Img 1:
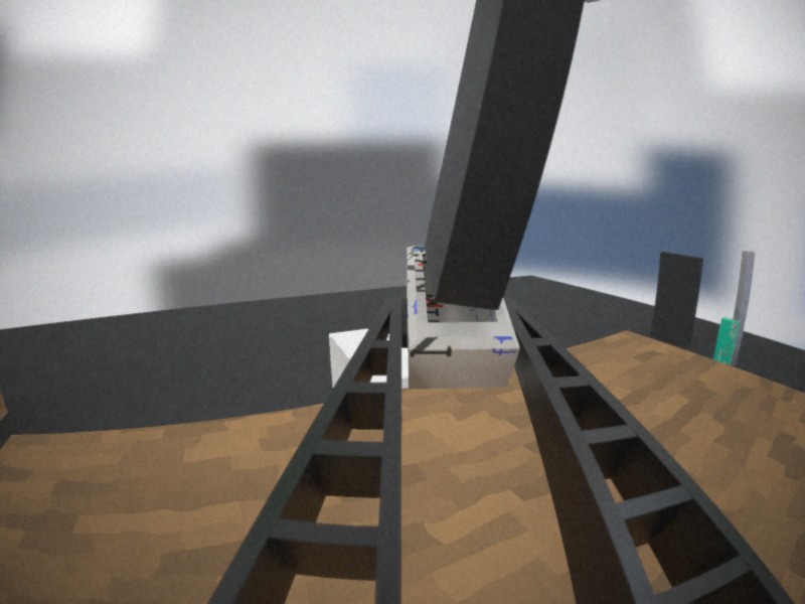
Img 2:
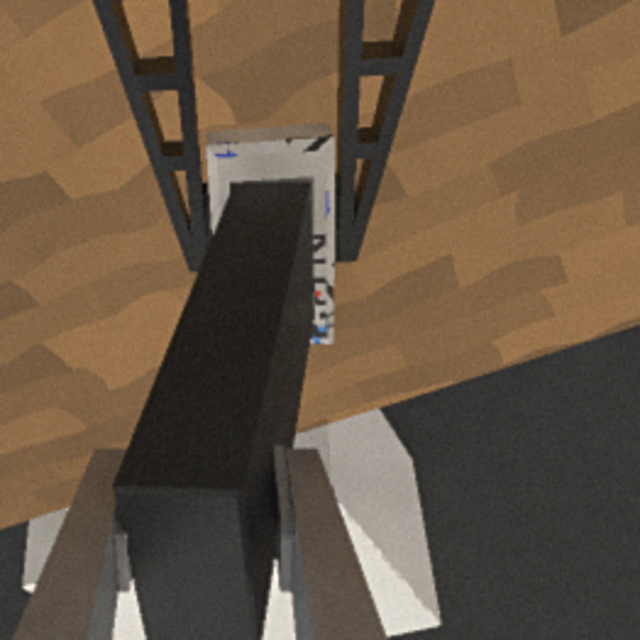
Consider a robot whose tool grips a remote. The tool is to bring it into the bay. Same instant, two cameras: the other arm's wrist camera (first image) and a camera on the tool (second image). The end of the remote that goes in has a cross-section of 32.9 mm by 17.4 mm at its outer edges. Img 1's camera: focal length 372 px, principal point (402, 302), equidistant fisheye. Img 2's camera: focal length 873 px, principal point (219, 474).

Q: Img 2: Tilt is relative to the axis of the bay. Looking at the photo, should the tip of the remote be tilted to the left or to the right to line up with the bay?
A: To the left.
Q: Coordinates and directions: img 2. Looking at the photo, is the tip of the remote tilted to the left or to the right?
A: To the right.
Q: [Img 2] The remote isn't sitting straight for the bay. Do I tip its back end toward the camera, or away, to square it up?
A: Toward
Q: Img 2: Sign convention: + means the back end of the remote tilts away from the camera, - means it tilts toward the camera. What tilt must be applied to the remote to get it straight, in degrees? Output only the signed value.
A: -5
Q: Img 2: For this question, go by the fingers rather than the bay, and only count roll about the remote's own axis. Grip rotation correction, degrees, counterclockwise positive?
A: -5°
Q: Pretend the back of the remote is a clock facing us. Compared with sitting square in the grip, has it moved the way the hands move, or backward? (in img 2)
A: It has moved backward, 5°.
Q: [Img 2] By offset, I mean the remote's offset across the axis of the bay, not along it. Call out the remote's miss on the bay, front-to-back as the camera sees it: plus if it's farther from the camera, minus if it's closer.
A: -1.9 mm
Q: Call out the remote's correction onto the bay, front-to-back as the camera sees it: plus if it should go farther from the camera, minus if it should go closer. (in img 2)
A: +1.9 mm
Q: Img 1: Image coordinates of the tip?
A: (456, 277)
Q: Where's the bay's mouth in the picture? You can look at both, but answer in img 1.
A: (456, 283)
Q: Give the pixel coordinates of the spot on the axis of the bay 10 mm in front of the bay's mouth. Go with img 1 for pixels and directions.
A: (459, 255)
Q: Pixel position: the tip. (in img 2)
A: (276, 250)
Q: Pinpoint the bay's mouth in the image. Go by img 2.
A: (273, 253)
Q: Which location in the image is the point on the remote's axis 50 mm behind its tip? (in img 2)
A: (246, 363)
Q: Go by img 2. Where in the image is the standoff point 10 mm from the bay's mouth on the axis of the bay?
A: (276, 267)
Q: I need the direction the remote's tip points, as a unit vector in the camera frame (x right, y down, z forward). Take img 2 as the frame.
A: [0.16, -0.63, 0.76]
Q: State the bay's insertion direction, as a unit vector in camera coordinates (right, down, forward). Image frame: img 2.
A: [0.00, -0.53, 0.85]
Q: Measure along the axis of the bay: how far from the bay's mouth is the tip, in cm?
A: 0.39 cm
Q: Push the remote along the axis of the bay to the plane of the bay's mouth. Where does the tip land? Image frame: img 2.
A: (275, 245)
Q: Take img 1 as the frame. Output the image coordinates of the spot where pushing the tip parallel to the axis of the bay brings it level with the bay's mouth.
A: (455, 287)
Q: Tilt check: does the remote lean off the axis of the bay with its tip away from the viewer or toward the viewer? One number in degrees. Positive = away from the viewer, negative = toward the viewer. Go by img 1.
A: -8
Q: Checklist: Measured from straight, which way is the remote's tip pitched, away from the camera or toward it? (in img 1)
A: The tip is pitched 8° toward the camera.
